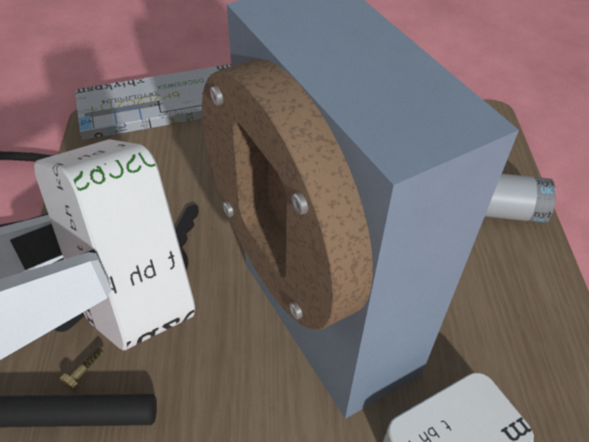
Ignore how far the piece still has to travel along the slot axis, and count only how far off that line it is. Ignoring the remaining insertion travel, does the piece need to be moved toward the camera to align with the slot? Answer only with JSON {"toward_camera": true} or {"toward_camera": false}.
{"toward_camera": false}
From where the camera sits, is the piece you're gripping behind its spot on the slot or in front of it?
In front
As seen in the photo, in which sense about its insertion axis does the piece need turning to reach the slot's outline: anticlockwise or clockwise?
clockwise
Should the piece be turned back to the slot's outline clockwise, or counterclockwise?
clockwise
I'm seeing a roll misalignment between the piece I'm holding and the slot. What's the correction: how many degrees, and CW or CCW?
32° CW
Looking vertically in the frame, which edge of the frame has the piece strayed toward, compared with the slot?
The top edge
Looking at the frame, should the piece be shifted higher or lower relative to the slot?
Lower
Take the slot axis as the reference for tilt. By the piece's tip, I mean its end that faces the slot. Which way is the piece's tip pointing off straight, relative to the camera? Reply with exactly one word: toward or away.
away
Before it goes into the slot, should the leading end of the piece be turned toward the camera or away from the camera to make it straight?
toward
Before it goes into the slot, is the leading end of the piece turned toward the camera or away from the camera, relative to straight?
away
